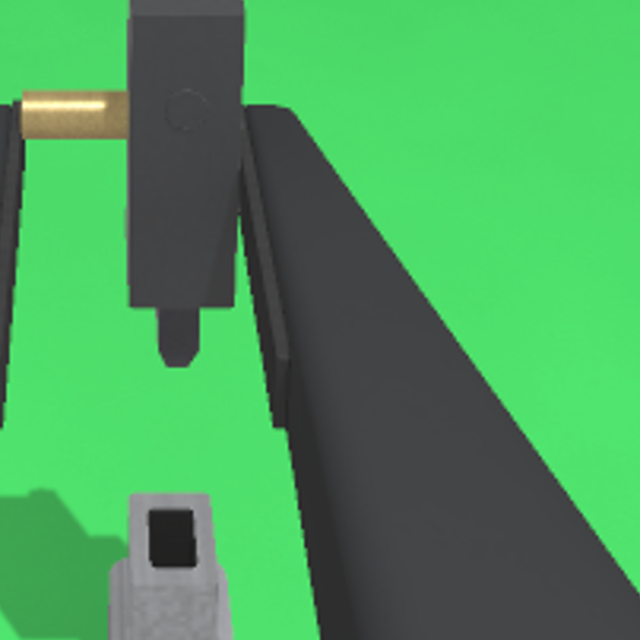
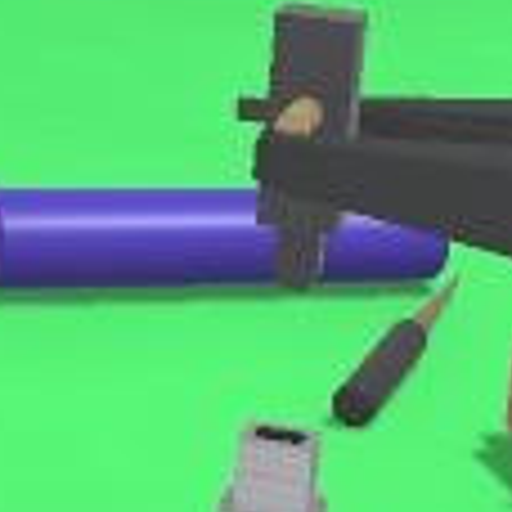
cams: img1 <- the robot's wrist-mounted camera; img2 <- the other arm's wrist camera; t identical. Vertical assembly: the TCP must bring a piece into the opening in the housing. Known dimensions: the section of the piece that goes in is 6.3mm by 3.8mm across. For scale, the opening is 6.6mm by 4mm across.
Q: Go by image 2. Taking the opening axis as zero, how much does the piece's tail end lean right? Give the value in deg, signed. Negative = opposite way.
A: 0

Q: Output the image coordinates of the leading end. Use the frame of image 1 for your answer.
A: (176, 354)

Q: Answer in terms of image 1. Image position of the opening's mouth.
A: (172, 537)

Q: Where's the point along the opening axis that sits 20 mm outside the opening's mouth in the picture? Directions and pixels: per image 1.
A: (175, 371)

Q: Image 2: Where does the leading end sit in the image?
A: (295, 288)

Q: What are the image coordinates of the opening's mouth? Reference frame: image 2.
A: (280, 435)

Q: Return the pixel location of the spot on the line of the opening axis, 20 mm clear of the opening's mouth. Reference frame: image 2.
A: (293, 302)

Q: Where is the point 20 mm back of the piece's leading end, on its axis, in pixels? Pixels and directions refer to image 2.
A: (309, 147)

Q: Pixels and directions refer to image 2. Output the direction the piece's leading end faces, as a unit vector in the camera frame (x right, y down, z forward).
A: [-0.10, 0.93, 0.36]

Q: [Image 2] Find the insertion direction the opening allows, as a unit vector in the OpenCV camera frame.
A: [-0.10, 0.93, 0.36]

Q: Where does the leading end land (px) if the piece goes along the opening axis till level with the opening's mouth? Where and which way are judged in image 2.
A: (280, 435)

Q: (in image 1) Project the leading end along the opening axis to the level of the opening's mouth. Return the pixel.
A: (172, 537)
